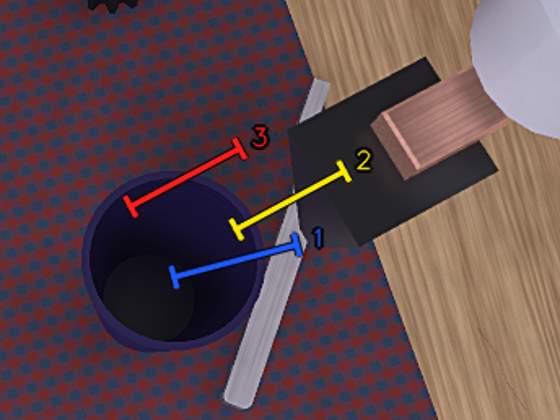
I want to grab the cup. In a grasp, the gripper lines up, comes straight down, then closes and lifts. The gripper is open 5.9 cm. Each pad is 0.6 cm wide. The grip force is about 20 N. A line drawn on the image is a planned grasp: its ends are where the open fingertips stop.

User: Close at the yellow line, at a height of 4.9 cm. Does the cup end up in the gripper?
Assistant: No.
